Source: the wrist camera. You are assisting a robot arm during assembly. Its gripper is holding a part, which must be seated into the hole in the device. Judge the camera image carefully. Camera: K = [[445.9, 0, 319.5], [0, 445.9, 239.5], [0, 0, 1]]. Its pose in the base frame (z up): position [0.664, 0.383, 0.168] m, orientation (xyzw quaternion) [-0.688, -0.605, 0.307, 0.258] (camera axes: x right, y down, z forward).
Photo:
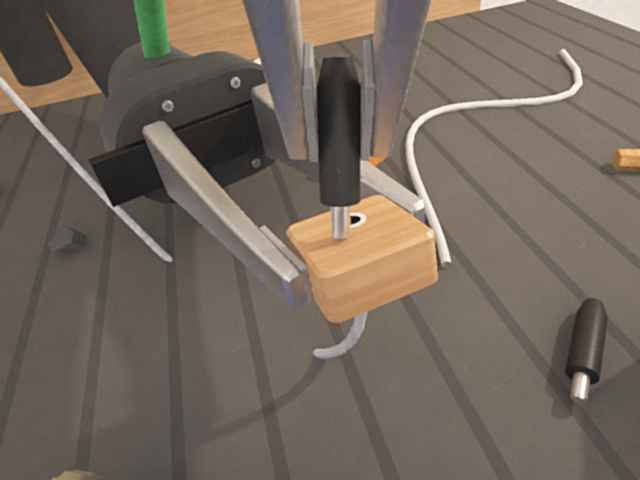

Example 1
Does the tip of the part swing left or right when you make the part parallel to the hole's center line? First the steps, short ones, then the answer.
Tip at (340, 237)
30 mm back along its center line: (339, 131)
If it were straight, that would be at (320, 137)
The difference has a component of 19.8 px right
At about 3.87 px/mm, that's 19.8 / 3.87 = 5.1 mm
Its back end leans asin(5.1 / 30) = 10° that way, so its tip points left
So: Right
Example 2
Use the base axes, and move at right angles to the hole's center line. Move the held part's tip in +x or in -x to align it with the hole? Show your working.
Move right ≈ 4.1 mm, along [-0.01, 1.00, 0.07]
Move away from the camera ≈ 10.4 mm, along [-0.97, 0.01, -0.22]
x: 4.1 × -0.01 + 10.4 × -0.97 = -10.1 mm
So: -x
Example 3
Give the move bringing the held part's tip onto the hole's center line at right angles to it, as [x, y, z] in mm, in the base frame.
[-10.2, 4.2, -2.0]
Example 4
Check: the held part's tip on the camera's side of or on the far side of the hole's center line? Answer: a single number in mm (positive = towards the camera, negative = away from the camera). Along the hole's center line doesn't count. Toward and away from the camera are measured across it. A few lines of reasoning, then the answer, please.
Tip at (340, 237), hole at (351, 220)
Gap along the axis ≈ 0.6 mm
Pushed straight in, it lands at (341, 239)
Its miss has a component of 16.9 px towards the camera
Scale that way ≈ 1.62 px/mm
Offset = 16.9 / 1.62 = 10.4 mm
So: +10.4
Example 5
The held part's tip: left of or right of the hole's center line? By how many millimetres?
4.1 mm left
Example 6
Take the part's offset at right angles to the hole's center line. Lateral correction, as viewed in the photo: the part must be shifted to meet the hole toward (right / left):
Right
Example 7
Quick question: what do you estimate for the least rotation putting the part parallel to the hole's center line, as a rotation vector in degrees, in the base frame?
[10, 8, 3]
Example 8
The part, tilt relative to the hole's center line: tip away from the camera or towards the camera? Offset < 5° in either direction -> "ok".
Towards
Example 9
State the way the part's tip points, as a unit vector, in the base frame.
[0.36, -0.10, -0.93]
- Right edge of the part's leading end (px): (347, 237)
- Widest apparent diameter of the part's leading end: 13 px
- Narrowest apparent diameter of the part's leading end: 5 px
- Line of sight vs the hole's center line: 62°
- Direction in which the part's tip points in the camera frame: [0.03, 0.93, 0.37]
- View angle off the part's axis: 69°
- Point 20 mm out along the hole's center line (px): (340, 159)
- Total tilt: 13°
